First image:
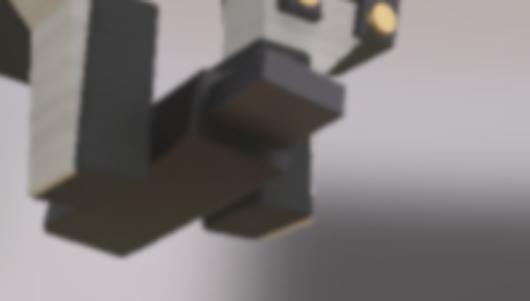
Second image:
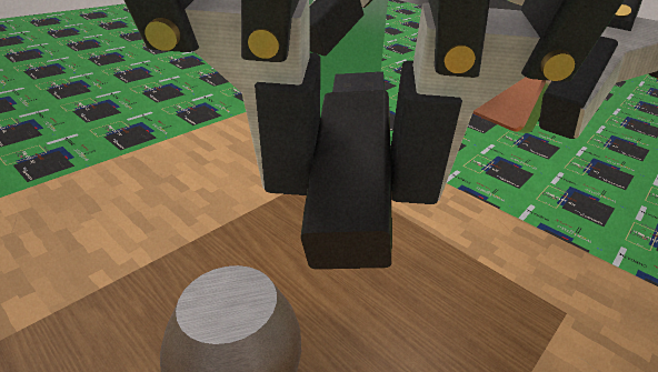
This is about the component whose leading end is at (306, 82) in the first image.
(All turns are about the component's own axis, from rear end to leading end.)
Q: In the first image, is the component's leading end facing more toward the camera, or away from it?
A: Toward
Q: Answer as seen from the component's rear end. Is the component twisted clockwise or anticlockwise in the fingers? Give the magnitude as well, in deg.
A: Anticlockwise, 9 degrees
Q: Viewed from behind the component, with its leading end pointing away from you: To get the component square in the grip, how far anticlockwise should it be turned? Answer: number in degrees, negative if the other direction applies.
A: -9
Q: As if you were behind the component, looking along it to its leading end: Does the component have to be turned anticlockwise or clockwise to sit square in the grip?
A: Clockwise
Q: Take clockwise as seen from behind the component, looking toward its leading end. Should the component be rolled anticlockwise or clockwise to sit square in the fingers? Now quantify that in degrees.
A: Clockwise, 9 degrees
